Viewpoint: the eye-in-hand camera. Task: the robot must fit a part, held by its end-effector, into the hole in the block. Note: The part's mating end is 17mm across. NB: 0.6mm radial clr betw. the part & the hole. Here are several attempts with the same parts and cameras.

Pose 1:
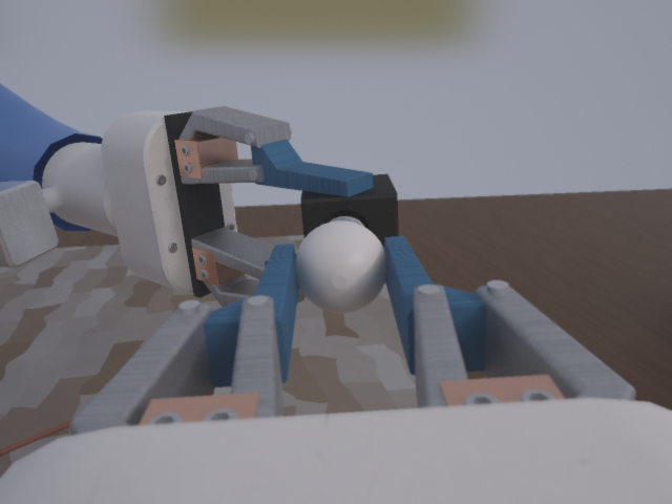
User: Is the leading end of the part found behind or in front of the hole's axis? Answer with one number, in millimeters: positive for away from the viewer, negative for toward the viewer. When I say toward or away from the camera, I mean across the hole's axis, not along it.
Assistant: -0.3
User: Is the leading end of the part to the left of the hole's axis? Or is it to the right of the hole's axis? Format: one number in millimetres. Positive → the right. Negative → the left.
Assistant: -0.4
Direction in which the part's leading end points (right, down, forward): [0.06, -0.27, 0.96]
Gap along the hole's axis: 6.4 mm

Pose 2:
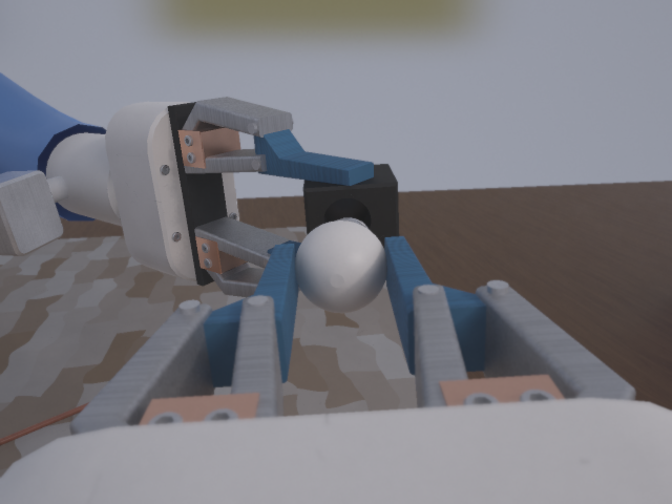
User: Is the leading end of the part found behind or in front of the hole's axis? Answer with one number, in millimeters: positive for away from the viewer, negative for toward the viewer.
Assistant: 3.1
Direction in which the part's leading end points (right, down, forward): [0.10, -0.25, 0.96]
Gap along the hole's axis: 12.1 mm

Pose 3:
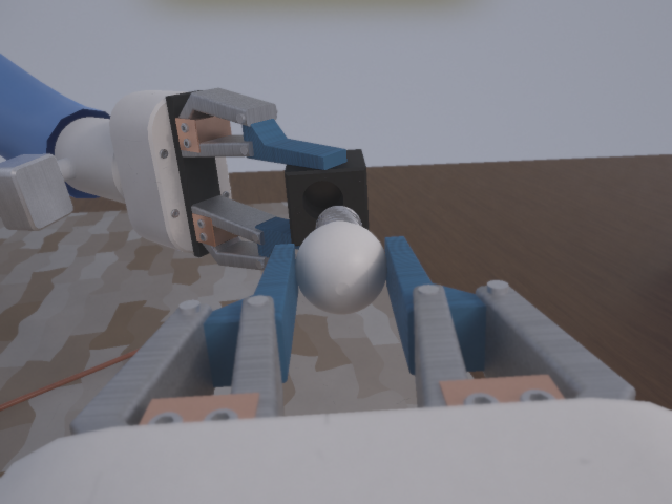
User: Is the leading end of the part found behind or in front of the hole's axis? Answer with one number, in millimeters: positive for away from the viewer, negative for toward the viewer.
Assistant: -5.0
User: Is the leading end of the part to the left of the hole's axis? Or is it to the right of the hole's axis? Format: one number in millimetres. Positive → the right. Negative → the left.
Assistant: 5.9
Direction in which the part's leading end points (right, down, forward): [-0.01, -0.39, 0.92]
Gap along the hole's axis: 45.6 mm

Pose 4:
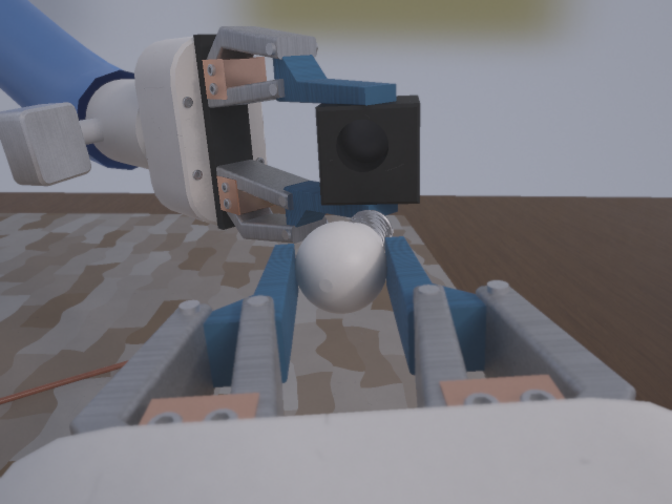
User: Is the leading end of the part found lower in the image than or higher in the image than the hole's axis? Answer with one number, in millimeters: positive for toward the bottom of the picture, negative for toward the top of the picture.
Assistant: 29.8
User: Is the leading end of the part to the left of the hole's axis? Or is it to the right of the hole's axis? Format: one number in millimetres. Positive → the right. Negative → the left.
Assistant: 4.0
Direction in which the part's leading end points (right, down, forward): [0.32, -0.34, 0.89]
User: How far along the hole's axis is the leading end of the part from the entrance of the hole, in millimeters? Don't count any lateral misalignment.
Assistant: Can't tell exactly when looking along the axis: roughly 0 to 17 mm. A look from the side would help.

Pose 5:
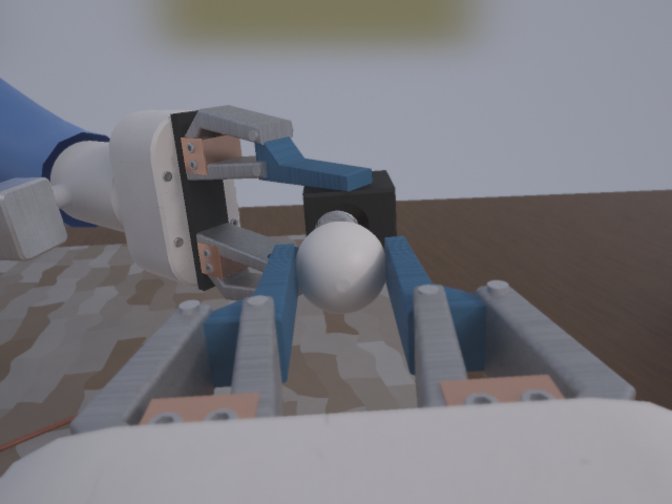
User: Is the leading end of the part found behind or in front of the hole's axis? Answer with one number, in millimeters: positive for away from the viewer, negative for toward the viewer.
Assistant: -2.9
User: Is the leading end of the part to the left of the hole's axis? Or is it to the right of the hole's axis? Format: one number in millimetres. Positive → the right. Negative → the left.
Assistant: -3.5
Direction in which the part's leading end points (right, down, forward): [-0.03, -0.33, 0.94]
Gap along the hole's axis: 15.6 mm

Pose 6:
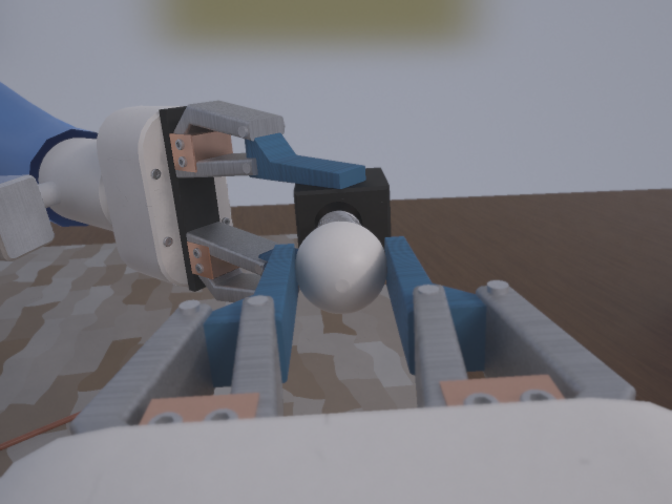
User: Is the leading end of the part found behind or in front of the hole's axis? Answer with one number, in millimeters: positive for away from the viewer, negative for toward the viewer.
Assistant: 0.0
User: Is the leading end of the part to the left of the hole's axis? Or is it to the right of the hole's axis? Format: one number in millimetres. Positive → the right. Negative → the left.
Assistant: 0.0
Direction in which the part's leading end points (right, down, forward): [-0.01, -0.33, 0.94]
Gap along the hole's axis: 8.3 mm

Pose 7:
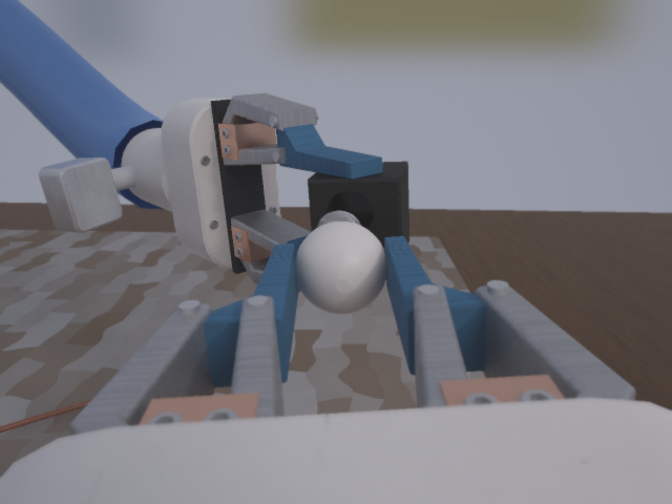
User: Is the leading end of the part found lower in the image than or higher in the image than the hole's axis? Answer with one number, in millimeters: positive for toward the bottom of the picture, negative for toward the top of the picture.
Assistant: 3.0
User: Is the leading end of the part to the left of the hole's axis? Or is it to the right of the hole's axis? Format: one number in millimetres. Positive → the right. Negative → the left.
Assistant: -1.5
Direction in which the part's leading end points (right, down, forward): [-0.01, -0.33, 0.94]
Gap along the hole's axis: 13.4 mm

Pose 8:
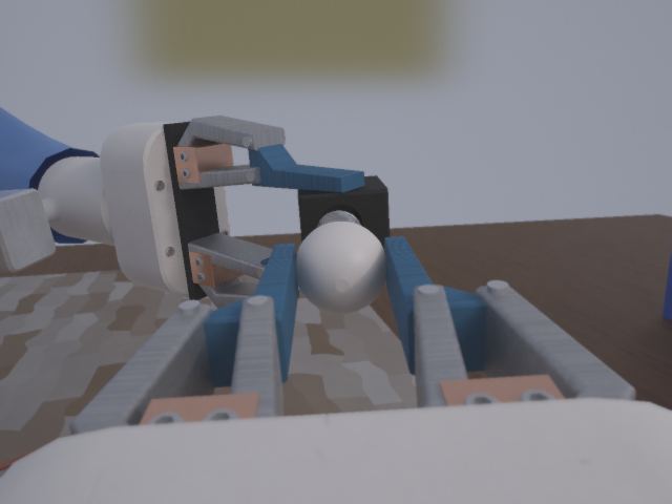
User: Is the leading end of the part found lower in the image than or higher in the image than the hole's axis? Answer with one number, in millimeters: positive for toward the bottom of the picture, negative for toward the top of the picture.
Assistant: -3.0
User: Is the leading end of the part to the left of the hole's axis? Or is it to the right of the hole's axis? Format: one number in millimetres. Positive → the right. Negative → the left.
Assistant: -1.8
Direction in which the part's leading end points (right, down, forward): [-0.01, -0.33, 0.94]
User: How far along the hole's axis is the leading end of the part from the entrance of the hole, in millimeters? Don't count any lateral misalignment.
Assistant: Can't tell exactly when looking along the axis: roughly 12 to 34 mm. A look from the side would help.
